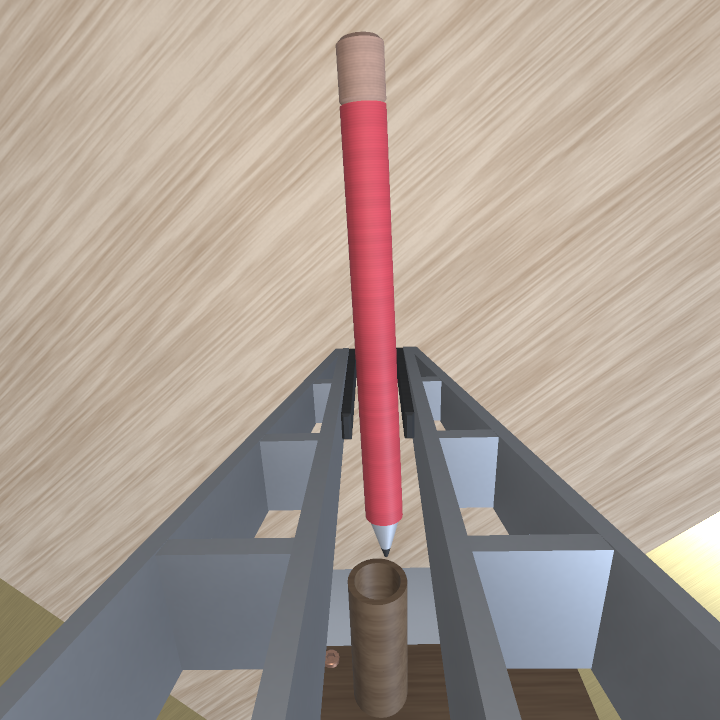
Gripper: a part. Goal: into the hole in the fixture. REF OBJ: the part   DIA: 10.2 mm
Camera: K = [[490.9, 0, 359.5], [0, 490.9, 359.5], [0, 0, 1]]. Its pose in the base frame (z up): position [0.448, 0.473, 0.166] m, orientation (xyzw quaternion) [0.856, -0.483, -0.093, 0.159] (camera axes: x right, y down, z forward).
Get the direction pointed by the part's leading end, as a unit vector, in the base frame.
[-0.82, -0.56, 0.09]
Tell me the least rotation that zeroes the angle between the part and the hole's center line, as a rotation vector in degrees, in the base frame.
[3, -4, -1]
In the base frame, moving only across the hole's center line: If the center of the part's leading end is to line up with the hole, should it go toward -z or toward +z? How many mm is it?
+z, 3.2 mm
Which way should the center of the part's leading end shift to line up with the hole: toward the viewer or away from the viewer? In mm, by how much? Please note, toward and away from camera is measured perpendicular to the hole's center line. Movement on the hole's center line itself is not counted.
Toward, 3.2 mm
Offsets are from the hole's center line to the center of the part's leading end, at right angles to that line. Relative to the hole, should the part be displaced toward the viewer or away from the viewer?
Toward the viewer
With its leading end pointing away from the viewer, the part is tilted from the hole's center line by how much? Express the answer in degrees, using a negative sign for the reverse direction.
-5.2
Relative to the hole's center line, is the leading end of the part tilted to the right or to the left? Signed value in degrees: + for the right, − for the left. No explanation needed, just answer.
1.5
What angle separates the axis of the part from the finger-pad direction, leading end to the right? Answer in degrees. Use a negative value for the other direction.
1.5
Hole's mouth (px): (377,580)
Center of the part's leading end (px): (386,556)
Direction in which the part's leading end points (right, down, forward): [0.06, 0.96, 0.28]
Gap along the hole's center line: 5.7 mm
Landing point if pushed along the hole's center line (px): (386,571)
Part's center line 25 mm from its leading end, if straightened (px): (384,481)
